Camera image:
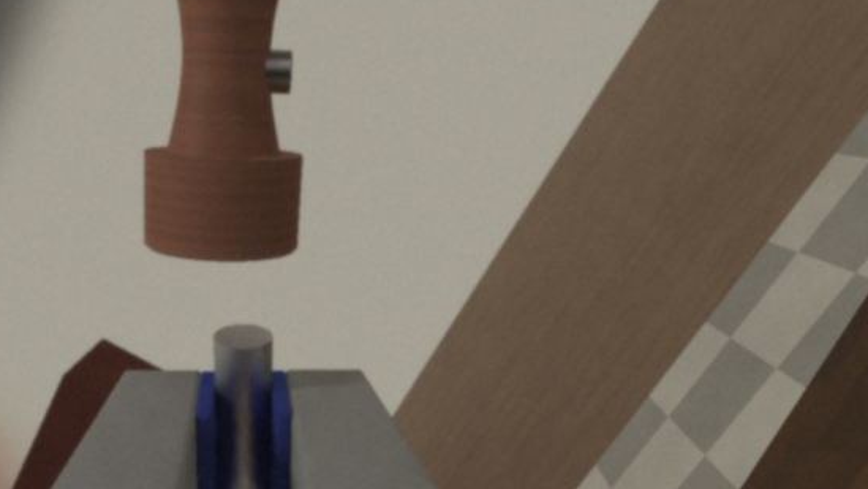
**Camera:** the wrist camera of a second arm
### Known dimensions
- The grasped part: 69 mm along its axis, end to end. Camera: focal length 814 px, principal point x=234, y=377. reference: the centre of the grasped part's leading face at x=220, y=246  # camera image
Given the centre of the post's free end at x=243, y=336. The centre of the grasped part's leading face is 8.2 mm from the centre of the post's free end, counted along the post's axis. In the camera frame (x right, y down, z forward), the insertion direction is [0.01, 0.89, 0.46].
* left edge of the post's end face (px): x=213, y=336
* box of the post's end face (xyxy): [213, 324, 272, 348]
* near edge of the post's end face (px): x=243, y=348
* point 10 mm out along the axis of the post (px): x=242, y=247
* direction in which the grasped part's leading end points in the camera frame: [-0.03, 0.94, 0.34]
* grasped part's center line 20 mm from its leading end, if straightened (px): x=217, y=50
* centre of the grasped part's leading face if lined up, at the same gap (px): x=242, y=263
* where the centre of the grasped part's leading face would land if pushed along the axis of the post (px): x=222, y=315
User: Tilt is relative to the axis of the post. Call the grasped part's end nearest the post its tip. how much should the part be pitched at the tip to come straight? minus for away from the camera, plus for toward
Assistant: -7.1°
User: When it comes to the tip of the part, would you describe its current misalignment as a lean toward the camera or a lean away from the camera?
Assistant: Toward
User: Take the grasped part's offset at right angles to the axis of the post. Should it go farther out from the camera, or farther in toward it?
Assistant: Farther in toward the camera, 5.8 mm.
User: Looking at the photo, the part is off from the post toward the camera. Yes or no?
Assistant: No
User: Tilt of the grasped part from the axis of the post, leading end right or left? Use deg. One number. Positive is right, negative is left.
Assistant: -2.4
